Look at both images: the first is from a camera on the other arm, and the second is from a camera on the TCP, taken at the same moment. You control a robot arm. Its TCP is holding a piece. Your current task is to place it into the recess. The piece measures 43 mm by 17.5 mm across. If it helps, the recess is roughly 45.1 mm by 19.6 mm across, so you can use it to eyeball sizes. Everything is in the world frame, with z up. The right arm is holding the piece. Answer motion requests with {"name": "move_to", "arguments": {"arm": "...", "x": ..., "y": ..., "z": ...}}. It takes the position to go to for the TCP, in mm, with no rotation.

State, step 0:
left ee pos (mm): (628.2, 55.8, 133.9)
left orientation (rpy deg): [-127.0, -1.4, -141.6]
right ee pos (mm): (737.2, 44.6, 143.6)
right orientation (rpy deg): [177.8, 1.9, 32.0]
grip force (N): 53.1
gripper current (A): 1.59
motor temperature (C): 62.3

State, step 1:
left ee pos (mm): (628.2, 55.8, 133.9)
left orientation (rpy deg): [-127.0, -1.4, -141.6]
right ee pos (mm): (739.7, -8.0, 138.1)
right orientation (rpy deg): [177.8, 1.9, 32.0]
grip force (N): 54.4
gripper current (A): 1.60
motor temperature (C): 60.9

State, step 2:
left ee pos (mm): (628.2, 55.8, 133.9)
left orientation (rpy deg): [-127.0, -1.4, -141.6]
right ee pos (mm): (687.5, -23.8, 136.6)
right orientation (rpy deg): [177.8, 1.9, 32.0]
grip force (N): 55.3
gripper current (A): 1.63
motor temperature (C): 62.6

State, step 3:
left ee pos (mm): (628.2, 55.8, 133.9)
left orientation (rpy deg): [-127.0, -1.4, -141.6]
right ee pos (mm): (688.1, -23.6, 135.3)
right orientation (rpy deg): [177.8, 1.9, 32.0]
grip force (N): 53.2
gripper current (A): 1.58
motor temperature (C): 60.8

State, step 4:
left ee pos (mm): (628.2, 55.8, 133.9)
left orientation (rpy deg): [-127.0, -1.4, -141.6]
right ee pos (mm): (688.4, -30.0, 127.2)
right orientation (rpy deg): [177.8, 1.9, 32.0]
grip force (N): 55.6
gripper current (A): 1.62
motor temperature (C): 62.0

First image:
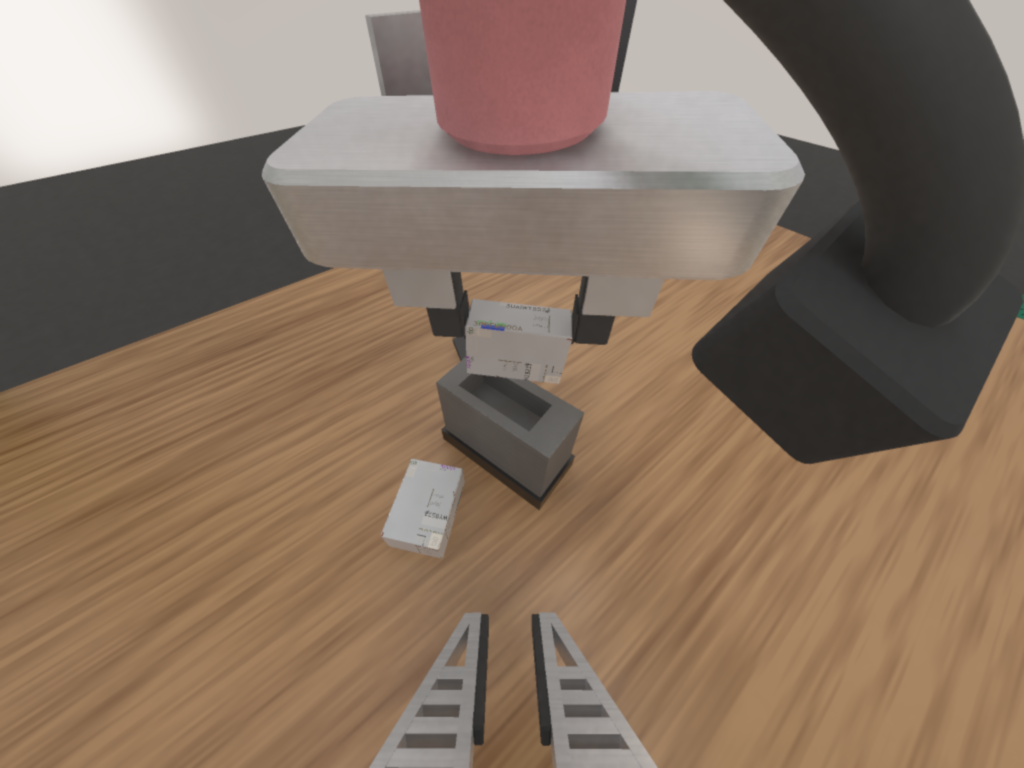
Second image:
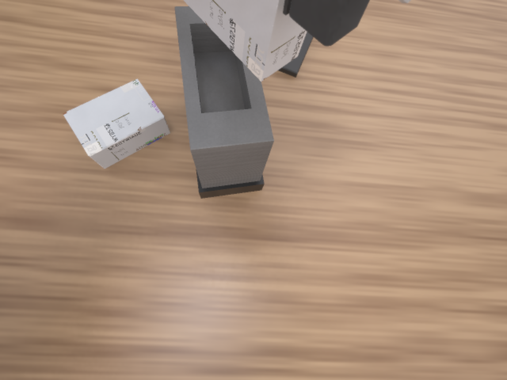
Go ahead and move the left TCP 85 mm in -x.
{"name": "move_to", "arguments": {"arm": "left", "x": 543.2, "y": 55.8, "z": 133.9}}
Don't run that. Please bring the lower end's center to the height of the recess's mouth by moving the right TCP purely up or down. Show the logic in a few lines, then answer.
Now at (688.4, -30.0, 127.2)
Move by (0.0, 0.0, -16.0)
x: 688.4 + 0.0 = 688.4
y: -30.0 + 0.0 = -30.0
z: 127.2 - 16.0 = 111.2
Final answer: {"name": "move_to", "arguments": {"arm": "right", "x": 688.4, "y": -30.0, "z": 111.2}}
